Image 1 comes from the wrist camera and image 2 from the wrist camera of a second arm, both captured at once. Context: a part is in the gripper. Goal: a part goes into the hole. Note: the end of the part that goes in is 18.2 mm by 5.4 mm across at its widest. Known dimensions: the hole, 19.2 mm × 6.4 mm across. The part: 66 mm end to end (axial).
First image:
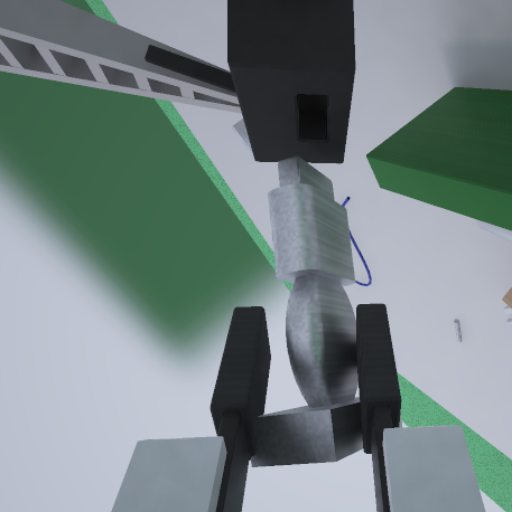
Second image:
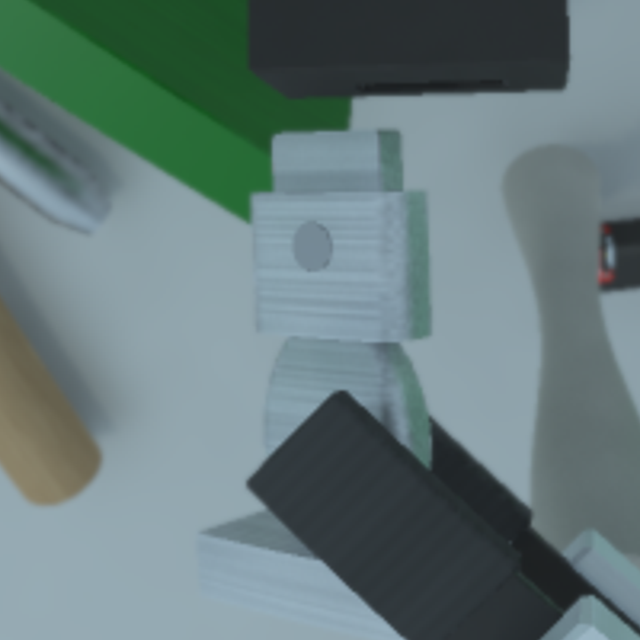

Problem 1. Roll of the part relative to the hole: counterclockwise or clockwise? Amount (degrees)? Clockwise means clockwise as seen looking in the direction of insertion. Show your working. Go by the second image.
Across its tip, its midline runs from [285, 134] to [388, 129]
Matched to the hole, that would run from [272, 133] to [399, 129]
So it's rolled about 28° counterclockwise
Final answer: Counterclockwise, 28°
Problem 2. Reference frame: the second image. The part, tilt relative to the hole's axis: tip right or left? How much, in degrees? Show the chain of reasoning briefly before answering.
Tip at [335, 131]
50 mm back along its center line: [347, 497]
If it were straight, that would be at [340, 504]
The difference has a component of 6.5 px right
At about 7.47 px/mm, that's 6.5 / 7.47 = 0.9 mm
Its tail end leans asin(0.9 / 50) = 1° that way, so its tip points left
Final answer: Left, 1°
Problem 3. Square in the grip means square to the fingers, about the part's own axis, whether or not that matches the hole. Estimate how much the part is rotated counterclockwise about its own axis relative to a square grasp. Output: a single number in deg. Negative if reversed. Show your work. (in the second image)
Across its tip, its midline runs from [285, 134] to [388, 129]
Square in the fingers, that would run from [272, 133] to [399, 129]
So it's rolled about 26° counterclockwise
Final answer: +26
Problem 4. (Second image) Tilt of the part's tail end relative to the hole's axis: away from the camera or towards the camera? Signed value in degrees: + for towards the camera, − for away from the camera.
-5
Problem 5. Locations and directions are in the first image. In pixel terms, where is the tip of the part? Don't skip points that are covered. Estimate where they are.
[306, 171]
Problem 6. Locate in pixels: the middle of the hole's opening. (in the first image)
[313, 120]
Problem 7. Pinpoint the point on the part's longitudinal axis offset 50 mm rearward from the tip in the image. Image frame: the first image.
[329, 376]
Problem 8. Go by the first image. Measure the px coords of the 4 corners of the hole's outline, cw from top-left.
[296, 95], [329, 96], [326, 142], [299, 141]
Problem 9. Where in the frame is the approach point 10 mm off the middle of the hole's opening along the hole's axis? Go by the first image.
[314, 164]
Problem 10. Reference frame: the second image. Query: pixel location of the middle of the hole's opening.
[432, 86]
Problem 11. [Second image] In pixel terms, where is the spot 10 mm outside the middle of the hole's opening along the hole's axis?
[433, 160]
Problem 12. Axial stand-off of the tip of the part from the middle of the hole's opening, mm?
6.0 mm
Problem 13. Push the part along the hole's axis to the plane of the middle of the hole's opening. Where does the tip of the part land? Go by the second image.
[335, 87]
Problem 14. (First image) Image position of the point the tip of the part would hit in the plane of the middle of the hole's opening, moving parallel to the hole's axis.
[305, 148]
